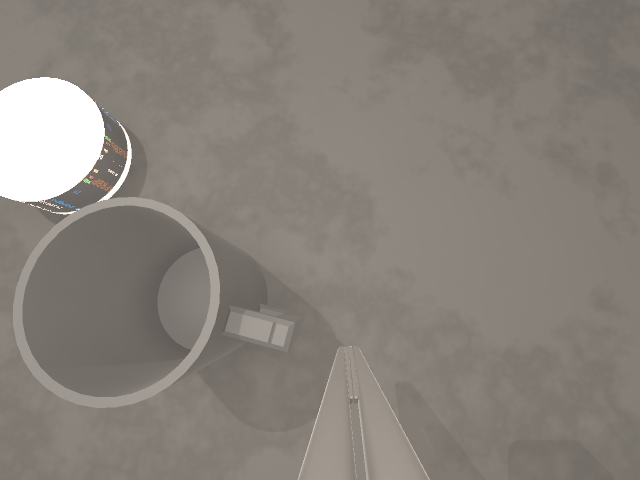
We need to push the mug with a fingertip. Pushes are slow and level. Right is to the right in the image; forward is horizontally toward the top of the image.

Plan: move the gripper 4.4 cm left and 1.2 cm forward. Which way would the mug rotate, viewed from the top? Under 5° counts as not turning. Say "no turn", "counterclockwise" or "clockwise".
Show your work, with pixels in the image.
The push goes from (348, 348) to (248, 320).
In the image, it goes mostly left.
The center of mass is at (194, 300). Projected to the push's height, it's at (165, 300).
The push's line passes through the center of mass.
Pushing left, through the center of mass, slides it with almost no turn.
Answer: no turn

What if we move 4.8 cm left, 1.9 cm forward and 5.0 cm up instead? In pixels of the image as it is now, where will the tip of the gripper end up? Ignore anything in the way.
(194, 305)

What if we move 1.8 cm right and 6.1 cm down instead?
(369, 333)

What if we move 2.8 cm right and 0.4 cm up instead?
(416, 350)

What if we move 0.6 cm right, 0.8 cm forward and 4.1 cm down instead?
(354, 322)

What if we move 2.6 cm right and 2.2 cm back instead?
(411, 404)

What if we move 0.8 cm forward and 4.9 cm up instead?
(360, 345)

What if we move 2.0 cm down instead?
(345, 342)
